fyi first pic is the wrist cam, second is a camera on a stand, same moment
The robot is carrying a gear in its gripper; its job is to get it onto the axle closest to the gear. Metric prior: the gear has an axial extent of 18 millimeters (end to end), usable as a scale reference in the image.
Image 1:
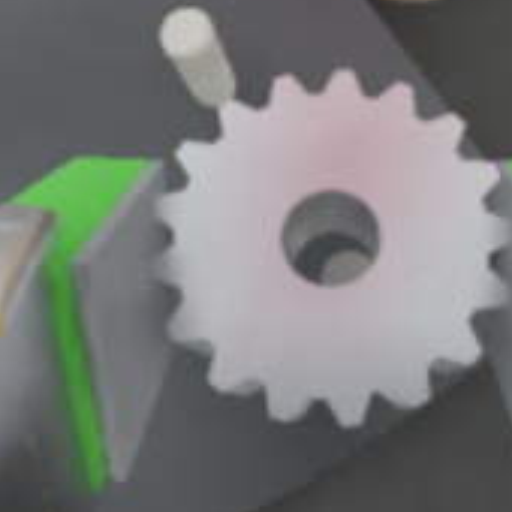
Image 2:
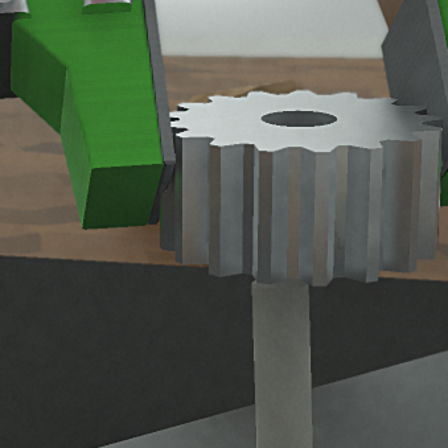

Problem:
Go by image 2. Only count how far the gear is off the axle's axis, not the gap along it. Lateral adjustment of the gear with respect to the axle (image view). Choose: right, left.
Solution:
Left
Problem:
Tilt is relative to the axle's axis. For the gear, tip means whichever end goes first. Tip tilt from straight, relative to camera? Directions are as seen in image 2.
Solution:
8° away from the camera.
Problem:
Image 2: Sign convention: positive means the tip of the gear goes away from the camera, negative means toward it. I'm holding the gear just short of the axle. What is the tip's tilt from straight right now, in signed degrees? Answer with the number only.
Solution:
8
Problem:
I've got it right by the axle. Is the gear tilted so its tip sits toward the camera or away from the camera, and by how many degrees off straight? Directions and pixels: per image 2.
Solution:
Tip away from the camera, 8°
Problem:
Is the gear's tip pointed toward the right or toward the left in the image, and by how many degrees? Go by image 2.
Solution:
Toward the left, 3°
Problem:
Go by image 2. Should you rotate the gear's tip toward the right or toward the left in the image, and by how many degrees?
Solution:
Toward the right, 3°
